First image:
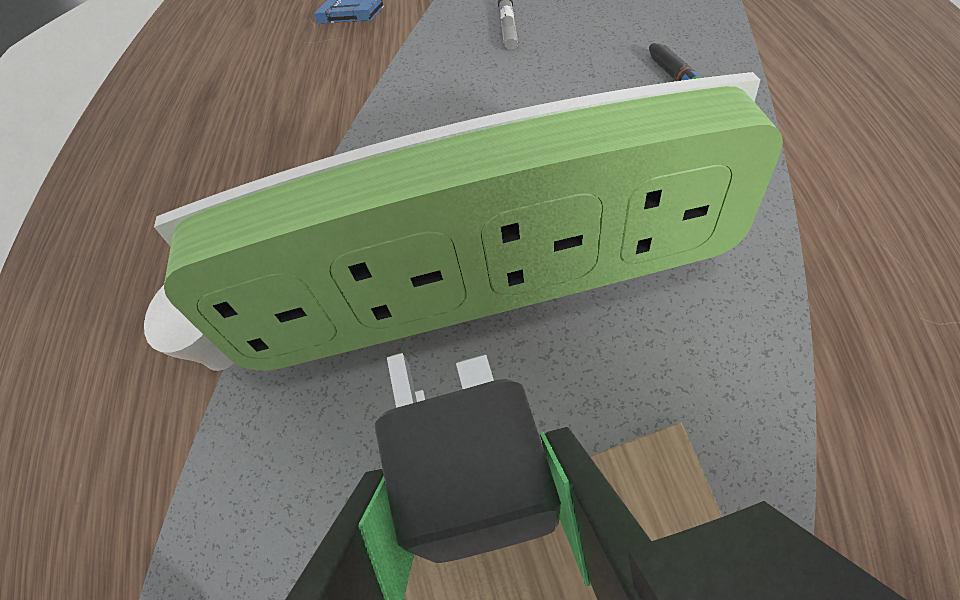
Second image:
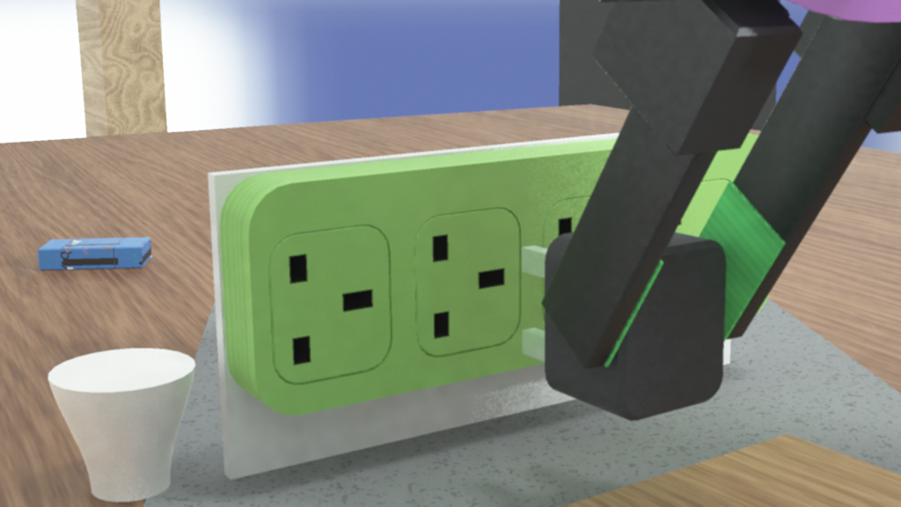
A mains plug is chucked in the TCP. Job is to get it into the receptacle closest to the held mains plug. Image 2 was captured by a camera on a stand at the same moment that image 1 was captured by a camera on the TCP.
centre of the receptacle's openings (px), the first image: (402, 285)

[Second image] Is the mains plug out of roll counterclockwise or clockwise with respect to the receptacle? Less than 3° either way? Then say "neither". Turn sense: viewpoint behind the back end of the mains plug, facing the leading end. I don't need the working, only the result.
neither
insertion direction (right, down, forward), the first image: [-0.22, -0.81, 0.54]

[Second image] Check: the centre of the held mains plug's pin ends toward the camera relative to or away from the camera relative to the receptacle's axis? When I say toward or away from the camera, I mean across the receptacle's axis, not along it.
away

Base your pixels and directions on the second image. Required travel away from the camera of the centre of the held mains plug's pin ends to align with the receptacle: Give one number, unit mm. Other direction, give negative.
-5.8
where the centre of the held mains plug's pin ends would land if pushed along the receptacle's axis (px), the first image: (424, 275)
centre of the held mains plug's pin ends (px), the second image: (555, 293)
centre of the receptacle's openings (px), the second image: (469, 282)

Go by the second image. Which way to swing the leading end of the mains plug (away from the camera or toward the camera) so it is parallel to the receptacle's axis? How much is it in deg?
away, 1°

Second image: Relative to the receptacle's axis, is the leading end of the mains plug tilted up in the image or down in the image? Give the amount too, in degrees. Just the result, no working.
down, 1°
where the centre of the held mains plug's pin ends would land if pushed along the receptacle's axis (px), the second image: (490, 271)
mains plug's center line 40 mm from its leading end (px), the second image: (660, 325)
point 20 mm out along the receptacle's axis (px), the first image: (412, 343)
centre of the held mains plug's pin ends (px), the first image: (443, 368)

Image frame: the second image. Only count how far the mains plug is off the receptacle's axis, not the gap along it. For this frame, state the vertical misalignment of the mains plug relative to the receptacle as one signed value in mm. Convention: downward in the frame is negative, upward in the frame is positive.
+4.7 mm
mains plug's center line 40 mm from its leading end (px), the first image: (482, 517)
